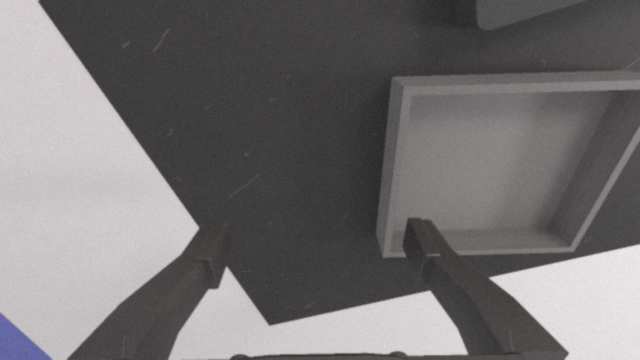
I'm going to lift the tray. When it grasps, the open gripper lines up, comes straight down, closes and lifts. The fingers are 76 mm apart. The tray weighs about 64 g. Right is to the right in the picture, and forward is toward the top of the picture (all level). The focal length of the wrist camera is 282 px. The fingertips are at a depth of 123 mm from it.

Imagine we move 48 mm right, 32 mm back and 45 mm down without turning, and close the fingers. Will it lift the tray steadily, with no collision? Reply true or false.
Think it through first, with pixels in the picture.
Open fingertips: [333, 224] and [453, 223]
Their height above the table: 10 mm
Way in: clear.
The fingers overlap it by 12 mm from their tips.
Width at the pads: 4 mm
Once gripped, the pads press on it head-on.
Weight: about 64 g
Center of mass: [488, 169], 68 mm horizontally from the middle of where it's gripped
The pads can hold that.
Answer: true

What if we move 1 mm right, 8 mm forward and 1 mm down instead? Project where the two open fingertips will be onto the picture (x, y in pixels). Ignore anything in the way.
[230, 218] and [409, 216]

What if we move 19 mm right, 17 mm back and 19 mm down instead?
[281, 235] and [426, 233]

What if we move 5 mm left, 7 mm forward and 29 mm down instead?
[233, 186] and [381, 184]

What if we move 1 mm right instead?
[232, 234] and [406, 232]

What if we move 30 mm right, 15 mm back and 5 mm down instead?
[300, 250] and [458, 248]

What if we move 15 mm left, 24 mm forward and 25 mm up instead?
[148, 229] and [389, 225]

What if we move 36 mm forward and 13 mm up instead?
[202, 178] and [430, 175]
